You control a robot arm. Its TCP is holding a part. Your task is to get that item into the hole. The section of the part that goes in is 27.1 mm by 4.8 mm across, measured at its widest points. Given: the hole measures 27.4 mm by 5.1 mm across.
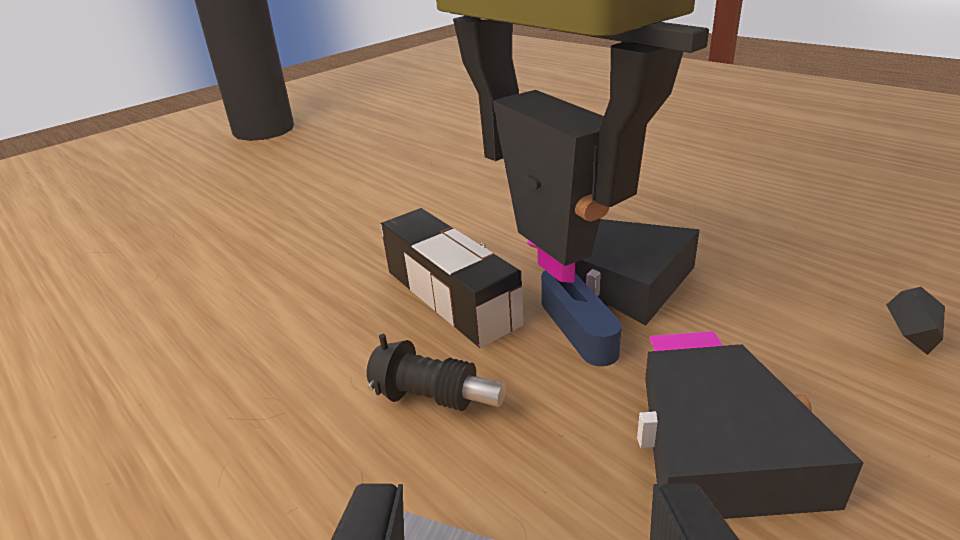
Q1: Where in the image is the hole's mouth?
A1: (569, 287)
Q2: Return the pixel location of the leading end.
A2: (552, 271)
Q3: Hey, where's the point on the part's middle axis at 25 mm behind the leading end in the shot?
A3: (553, 224)
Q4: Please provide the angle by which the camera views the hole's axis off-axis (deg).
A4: 55.5°
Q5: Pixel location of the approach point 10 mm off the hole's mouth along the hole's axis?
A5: (569, 269)
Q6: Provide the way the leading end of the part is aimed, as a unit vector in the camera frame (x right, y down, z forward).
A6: [0.06, 0.84, 0.54]
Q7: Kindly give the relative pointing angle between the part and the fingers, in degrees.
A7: 0.1°
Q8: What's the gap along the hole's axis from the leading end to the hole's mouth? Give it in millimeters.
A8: 5.0 mm
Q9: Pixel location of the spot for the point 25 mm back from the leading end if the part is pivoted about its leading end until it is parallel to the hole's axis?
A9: (552, 224)
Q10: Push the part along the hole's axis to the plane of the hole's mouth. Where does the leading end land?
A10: (553, 280)
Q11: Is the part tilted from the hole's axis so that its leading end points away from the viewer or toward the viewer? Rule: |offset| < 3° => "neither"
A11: neither
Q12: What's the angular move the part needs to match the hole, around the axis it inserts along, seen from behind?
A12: 10.5 degrees clockwise
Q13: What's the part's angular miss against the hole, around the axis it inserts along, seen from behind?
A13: 10.5 degrees counterclockwise
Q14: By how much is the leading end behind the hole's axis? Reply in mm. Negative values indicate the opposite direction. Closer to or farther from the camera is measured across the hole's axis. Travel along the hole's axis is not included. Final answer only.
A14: 5.9
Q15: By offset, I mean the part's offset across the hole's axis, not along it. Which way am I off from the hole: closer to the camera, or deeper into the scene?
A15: Deeper into the scene.
